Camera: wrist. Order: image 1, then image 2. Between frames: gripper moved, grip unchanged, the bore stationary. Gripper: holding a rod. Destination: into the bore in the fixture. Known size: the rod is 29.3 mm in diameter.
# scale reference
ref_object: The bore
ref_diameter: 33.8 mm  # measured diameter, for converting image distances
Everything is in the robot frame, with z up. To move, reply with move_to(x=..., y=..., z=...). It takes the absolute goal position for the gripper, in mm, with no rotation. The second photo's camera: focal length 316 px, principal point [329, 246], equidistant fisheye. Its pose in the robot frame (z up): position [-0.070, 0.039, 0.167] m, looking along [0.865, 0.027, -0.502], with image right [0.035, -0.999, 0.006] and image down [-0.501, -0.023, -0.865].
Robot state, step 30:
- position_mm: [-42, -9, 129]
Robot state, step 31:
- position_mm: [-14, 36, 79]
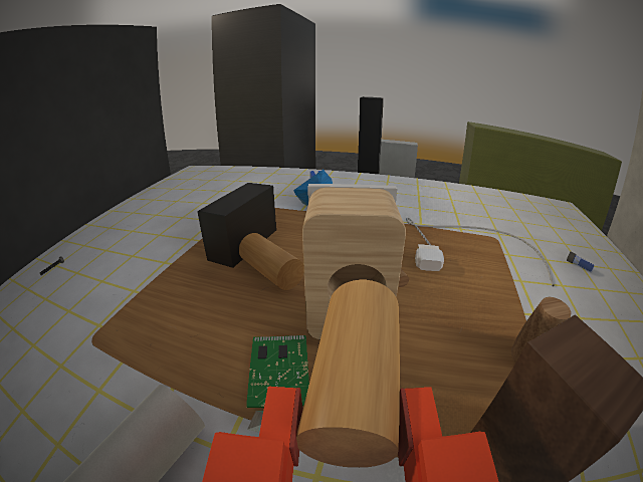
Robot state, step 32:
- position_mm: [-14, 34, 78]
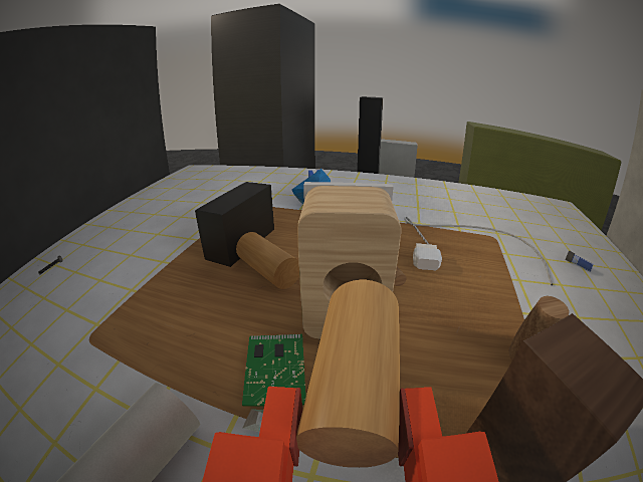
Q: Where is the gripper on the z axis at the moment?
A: 78 mm

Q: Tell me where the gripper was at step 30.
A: [-42, -9, 129]
